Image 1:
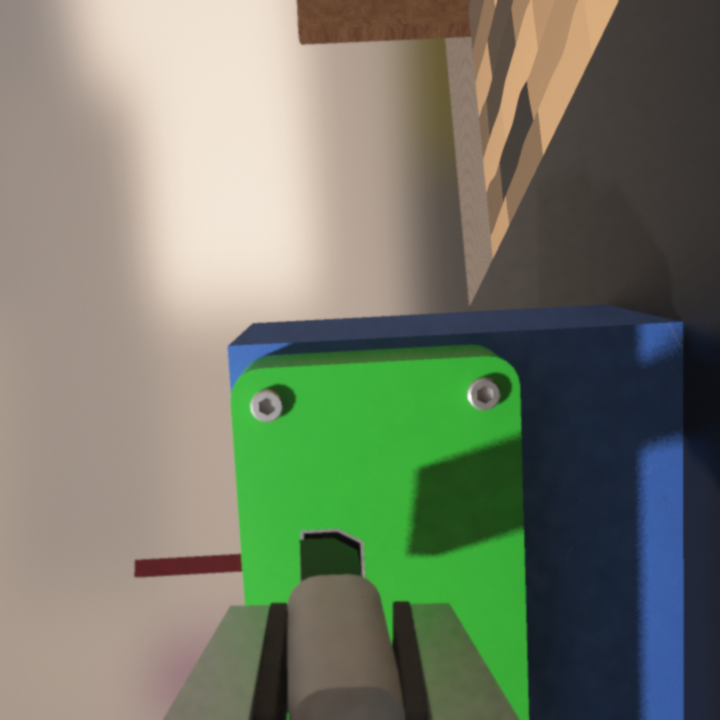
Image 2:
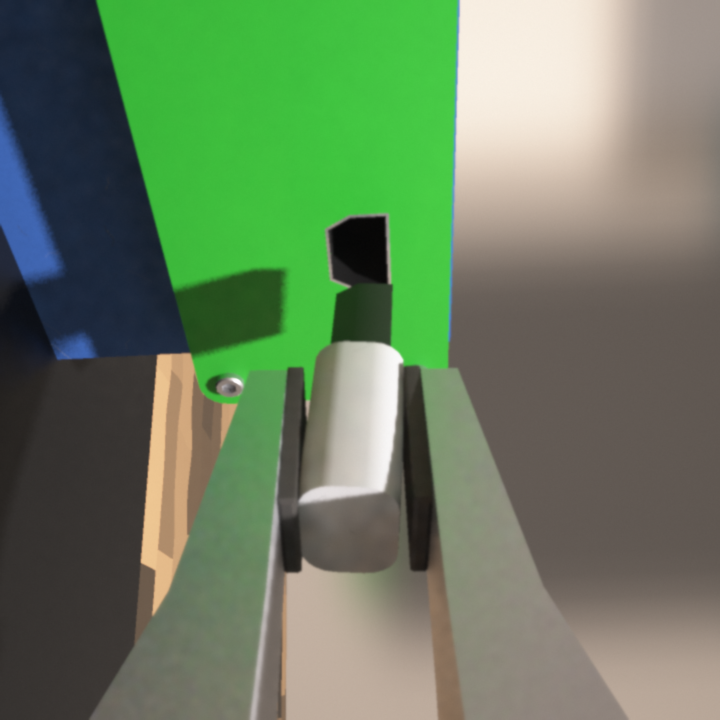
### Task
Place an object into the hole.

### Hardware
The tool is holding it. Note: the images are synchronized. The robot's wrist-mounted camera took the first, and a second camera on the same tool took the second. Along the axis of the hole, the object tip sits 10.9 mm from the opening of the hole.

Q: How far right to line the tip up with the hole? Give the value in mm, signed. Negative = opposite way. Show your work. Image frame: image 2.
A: Tip at (364,318), hole at (358,253)
Gap along the axis ≈ 10.9 mm
Pushed straight in, it lands at (363,270)
Its miss has a component of 4.1 px right
Scale that way ≈ 6.57 px/mm
Offset = 4.1 / 6.57 = 0.6 mm
Final answer: -0.6
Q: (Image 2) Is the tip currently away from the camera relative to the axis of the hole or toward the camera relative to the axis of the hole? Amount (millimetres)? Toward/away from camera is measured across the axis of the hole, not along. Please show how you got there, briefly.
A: Image 2: tip at (364,318), hole at (358,253)
Image 1: tip at (328,580), hole at (333,574)
Let g be the gap along the axis, d the offset away from image 2's camera, and s the offset to the right in image 2
s ≈ 0.6 mm
In image 2 it looks 9.3 mm out along the axis: 0.62 g + 0.79 d = 9.3
In image 1 it looks 0.9 mm out along the axis: 0.36 g - 0.93 d + 0.03 s = 0.9
Solving: g = 10.9 mm, d = 3.3 mm
Final answer: 3.3 mm away
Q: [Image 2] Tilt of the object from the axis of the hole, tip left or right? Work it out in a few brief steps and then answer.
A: Tip at (364,318)
30 mm back along its center line: (353,474)
If it were straight, that would be at (368,486)
The difference has a component of 14.9 px left
At about 8.37 px/mm, that's 14.9 / 8.37 = 1.8 mm
Its rear end leans asin(1.8 / 30) = 3° that way, so its tip points right
Final answer: Right
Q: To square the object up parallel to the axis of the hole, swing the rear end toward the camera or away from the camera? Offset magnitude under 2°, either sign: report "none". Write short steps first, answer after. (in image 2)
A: If it were straight, the object would be seen about 42° from end-on
It's seen about 38° from end-on
Its rear end leans 42 - 38 = 4° toward the camera, so its tip points away from the camera
Final answer: Away
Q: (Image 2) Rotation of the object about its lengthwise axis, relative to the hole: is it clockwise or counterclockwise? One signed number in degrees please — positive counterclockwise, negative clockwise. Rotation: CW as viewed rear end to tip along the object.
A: -3
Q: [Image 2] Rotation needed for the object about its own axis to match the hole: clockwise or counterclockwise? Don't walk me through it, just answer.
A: Counterclockwise
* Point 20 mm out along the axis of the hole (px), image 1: (333,631)
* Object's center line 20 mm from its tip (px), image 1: (337,657)
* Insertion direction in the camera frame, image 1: [-0.02, -0.13, 0.99]
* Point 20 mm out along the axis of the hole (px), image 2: (360,345)
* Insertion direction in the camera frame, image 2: [-0.01, -0.71, 0.71]
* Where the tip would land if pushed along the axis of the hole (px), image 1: (329,553)
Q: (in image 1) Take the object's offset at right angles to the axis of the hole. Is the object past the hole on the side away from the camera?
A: No
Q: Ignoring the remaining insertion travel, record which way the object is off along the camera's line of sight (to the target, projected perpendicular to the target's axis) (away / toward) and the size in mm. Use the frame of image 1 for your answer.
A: Toward, 3.3 mm
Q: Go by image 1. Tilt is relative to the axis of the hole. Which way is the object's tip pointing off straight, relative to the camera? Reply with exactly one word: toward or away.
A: toward
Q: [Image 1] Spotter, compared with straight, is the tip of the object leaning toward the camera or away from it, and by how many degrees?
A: Toward the camera, 4°
